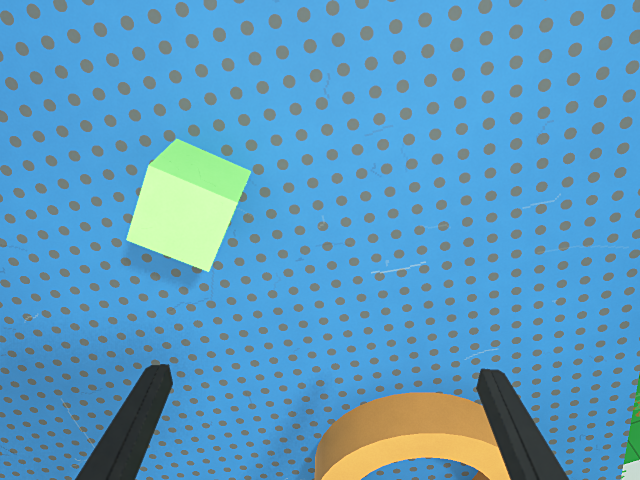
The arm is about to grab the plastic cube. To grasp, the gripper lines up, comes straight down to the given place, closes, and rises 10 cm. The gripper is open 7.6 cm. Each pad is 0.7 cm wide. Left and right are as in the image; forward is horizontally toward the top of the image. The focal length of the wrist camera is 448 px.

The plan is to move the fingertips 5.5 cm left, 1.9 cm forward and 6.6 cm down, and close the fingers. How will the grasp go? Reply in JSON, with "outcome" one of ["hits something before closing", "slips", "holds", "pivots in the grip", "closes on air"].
{"outcome": "holds"}

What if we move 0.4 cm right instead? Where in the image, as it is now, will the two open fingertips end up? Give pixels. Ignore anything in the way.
(189, 373) and (495, 377)

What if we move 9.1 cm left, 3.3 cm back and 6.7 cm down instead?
(16, 309) and (198, 311)
